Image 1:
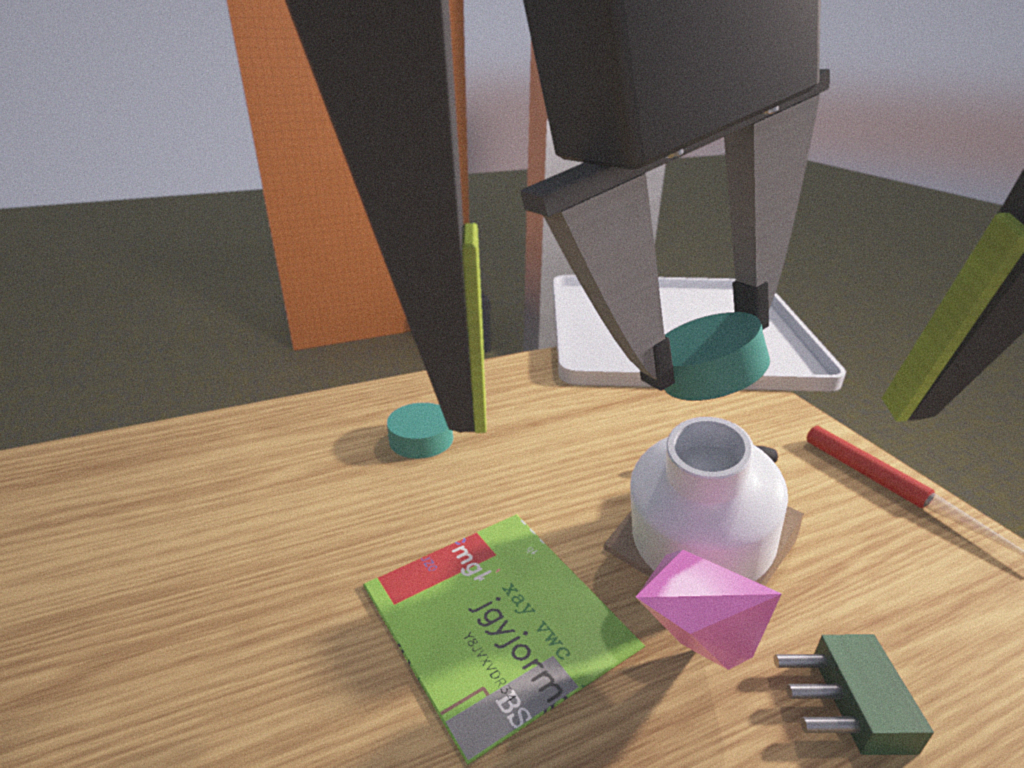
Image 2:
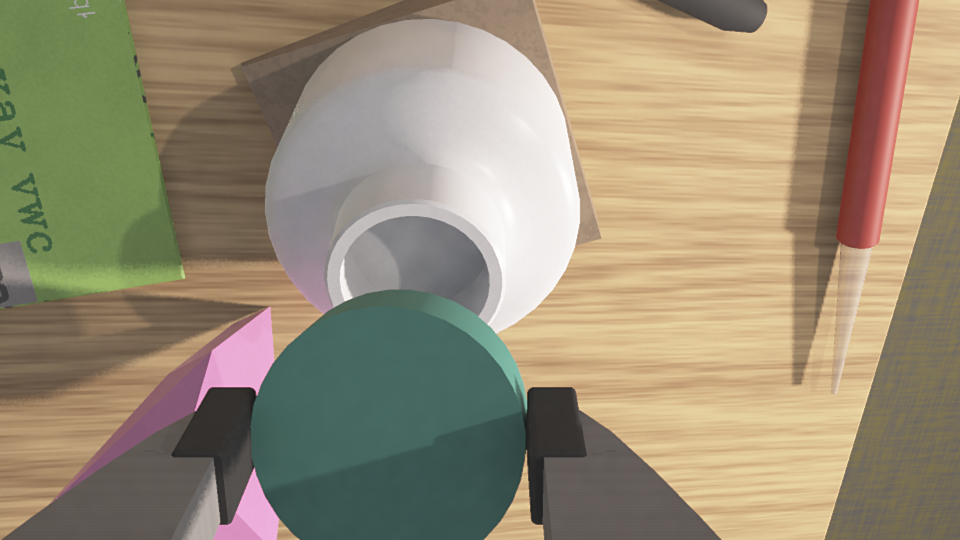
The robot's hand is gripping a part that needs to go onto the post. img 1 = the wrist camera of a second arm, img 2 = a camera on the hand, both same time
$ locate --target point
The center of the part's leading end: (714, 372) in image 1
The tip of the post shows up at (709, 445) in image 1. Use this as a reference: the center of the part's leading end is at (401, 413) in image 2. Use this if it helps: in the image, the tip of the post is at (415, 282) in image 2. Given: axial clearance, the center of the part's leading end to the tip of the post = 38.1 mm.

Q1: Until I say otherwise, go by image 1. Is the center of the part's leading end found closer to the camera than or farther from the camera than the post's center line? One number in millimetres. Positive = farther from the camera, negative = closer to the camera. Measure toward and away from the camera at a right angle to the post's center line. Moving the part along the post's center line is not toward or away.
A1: 0.3
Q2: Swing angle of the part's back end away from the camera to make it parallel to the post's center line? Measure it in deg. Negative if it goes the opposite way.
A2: -12
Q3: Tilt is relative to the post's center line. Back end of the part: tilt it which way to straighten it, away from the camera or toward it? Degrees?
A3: Toward the camera, 12°
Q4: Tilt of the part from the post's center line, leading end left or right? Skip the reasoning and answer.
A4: right
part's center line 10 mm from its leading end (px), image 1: (707, 347)
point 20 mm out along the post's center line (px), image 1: (711, 409)
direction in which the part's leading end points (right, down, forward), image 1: [0.39, 0.84, 0.38]
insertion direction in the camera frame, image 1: [0.16, 0.73, 0.66]
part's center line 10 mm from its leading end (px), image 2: (391, 433)
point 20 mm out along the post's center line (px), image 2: (407, 345)
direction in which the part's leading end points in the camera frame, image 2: [0.05, -0.15, 0.99]
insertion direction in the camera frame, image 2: [0.00, -0.50, 0.87]
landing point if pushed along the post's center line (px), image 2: (416, 282)
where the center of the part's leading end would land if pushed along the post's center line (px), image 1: (709, 444)
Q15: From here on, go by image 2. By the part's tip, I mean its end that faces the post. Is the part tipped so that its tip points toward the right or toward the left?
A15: Its tip points toward the right.
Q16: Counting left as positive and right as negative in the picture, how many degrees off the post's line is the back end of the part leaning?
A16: 6°
